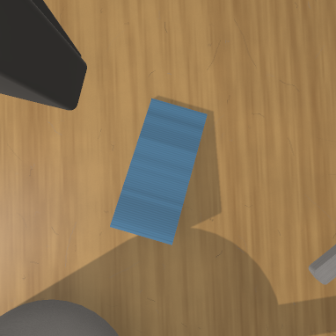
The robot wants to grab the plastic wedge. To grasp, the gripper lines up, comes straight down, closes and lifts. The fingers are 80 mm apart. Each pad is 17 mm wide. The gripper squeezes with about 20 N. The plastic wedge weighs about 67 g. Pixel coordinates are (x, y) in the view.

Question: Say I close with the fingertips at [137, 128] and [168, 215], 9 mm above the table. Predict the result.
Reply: A finger hits the plastic wedge on the way in.
